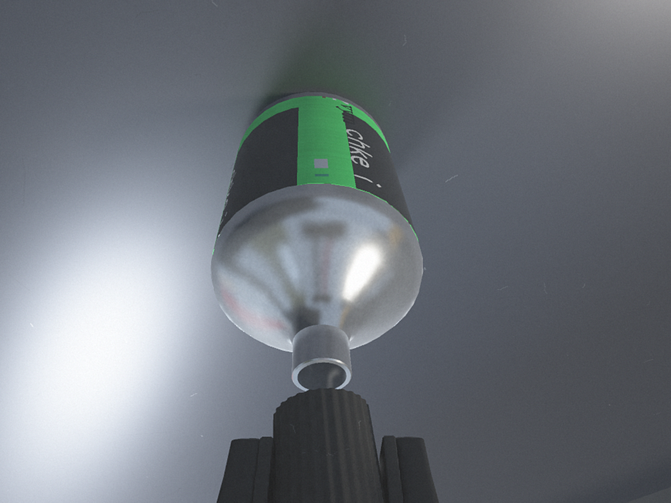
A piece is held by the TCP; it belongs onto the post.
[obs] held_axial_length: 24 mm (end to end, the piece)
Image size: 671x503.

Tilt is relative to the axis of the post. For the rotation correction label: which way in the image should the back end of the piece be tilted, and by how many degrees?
Left, 2.7°

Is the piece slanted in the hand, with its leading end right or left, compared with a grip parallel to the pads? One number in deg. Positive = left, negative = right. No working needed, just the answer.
5.1

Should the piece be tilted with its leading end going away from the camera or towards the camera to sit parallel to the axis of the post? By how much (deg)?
0.2 deg towards
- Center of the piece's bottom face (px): (321, 415)
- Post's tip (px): (322, 377)
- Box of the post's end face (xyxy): [291, 358, 351, 394]
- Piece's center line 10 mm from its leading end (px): (325, 463)
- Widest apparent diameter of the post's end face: 60 px
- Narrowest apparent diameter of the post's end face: 35 px
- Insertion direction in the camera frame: [-0.06, -0.64, 0.77]
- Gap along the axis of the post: 8.8 mm
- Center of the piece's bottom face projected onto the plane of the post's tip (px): (320, 379)
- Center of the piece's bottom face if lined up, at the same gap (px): (323, 413)
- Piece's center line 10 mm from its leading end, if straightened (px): (323, 464)
